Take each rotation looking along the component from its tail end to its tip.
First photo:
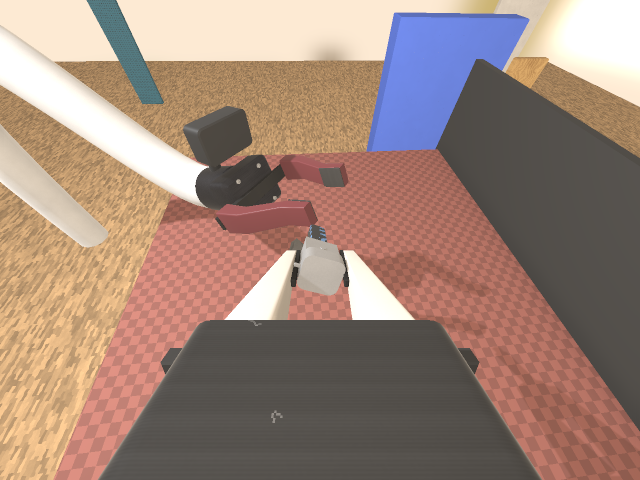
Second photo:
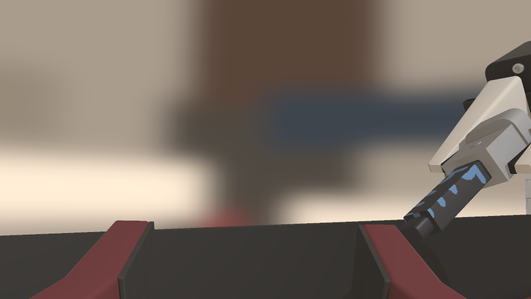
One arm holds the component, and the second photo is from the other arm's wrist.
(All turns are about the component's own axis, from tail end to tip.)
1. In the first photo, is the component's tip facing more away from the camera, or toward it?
Away
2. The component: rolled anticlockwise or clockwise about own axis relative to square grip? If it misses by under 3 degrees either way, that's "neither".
Clockwise
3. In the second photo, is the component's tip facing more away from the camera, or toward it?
Toward
